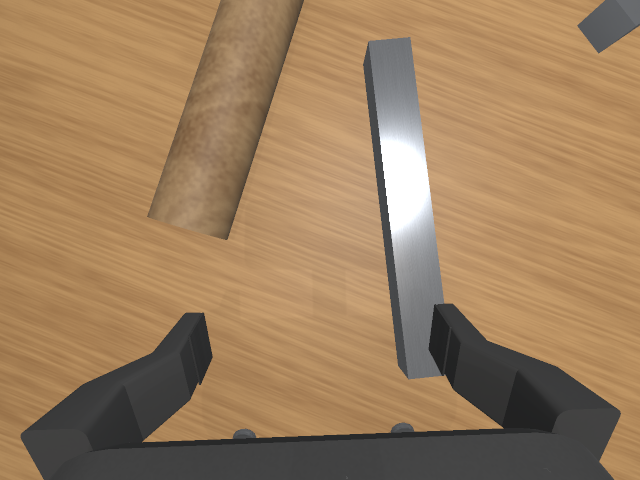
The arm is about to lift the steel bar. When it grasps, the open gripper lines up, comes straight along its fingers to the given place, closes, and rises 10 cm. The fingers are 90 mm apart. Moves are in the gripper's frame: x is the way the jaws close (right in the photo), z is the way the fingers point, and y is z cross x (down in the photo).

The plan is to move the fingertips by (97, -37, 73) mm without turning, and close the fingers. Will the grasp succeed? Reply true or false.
false

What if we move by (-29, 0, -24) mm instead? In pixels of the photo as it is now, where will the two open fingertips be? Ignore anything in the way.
(96, 386) and (371, 376)

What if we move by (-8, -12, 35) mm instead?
(211, 269) and (391, 263)

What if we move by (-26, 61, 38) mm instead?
(202, 378) and (354, 373)

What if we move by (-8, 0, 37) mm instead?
(215, 288) and (388, 282)
